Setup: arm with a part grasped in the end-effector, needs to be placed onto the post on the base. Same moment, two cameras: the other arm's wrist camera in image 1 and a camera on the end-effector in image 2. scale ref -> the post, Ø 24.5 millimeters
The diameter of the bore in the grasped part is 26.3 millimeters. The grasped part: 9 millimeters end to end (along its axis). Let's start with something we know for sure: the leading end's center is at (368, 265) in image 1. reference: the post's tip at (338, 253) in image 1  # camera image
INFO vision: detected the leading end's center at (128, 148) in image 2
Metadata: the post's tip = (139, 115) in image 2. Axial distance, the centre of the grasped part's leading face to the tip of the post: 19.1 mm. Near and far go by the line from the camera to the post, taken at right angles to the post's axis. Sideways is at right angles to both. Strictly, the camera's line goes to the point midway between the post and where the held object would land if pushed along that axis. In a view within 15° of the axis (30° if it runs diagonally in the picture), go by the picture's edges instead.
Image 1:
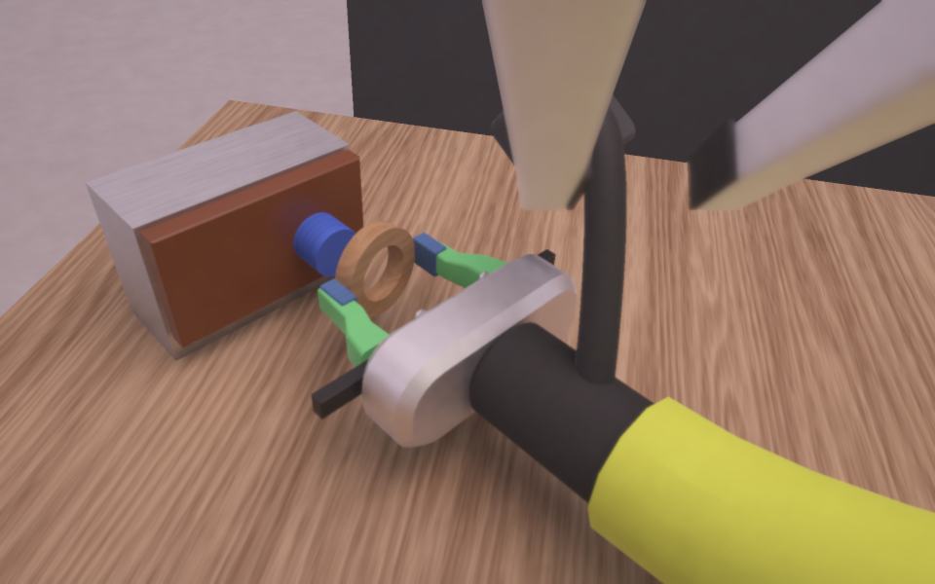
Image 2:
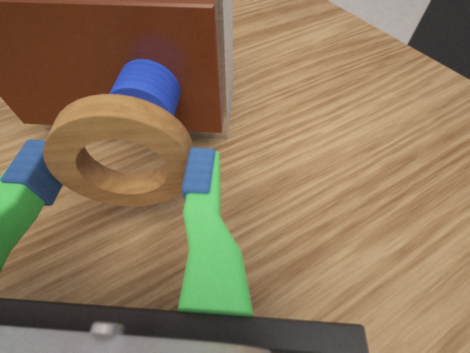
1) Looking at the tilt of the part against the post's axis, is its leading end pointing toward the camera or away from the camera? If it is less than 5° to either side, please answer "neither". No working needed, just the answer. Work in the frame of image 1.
neither

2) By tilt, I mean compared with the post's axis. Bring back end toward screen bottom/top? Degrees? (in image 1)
Toward screen bottom, 9°

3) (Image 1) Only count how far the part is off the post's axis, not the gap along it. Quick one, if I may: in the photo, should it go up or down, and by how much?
Down, 3.7 mm

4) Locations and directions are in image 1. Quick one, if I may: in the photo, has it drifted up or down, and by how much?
Up, 3.7 mm
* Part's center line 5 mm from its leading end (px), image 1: (376, 269)
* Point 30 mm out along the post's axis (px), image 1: (380, 285)
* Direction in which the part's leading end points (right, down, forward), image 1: [-0.81, -0.38, 0.44]
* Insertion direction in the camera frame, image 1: [-0.70, -0.49, 0.51]
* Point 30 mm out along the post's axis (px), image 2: (114, 180)
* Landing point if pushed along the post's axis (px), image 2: (143, 109)
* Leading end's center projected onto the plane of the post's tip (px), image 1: (342, 246)

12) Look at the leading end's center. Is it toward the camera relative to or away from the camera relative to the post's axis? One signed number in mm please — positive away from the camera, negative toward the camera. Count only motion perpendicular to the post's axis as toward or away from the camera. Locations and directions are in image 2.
-3.8

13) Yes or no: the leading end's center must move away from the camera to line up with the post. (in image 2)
Yes
